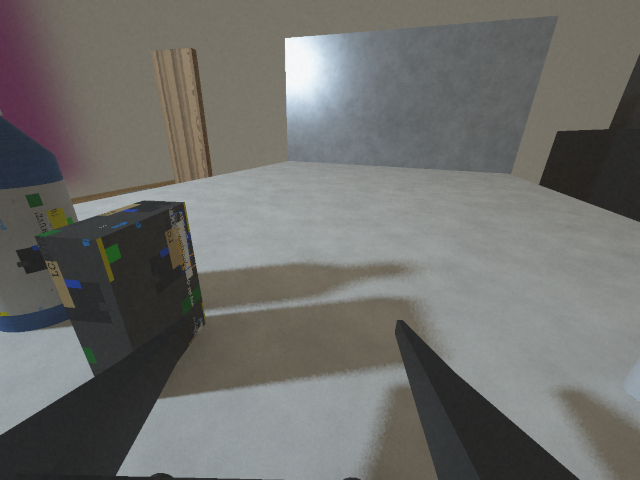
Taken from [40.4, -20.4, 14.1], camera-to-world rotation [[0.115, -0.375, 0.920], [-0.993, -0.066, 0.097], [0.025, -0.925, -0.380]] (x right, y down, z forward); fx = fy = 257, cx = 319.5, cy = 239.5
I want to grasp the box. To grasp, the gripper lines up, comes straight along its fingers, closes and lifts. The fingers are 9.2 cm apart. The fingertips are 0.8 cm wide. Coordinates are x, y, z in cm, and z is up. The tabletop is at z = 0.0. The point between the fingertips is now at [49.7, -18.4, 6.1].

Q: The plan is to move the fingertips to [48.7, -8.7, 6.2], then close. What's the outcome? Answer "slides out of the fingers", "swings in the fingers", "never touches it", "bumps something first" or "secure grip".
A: never touches it

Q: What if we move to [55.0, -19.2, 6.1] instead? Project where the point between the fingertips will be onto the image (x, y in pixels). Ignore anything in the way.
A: [323, 268]

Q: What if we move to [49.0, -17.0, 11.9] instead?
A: [247, 199]

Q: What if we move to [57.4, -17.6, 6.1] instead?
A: [305, 251]

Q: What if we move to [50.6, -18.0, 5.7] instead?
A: [289, 315]
